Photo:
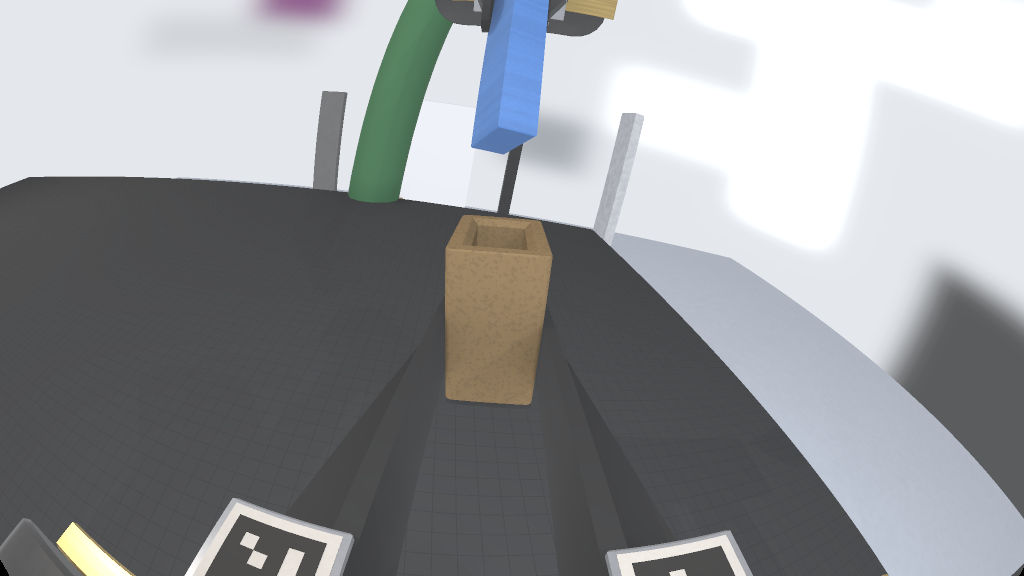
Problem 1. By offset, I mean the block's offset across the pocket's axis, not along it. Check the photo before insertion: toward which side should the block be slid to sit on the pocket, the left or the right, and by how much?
The right, 2 mm
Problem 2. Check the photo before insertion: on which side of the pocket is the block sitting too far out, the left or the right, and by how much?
The left, 2 mm
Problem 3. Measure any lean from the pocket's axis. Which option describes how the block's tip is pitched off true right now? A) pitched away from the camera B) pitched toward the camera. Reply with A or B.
B
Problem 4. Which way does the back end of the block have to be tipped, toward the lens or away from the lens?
Toward the lens
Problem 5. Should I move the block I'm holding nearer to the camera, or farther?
I should move it nearer.
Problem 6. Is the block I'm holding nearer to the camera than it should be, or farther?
It's farther than it should be.
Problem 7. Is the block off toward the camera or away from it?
away
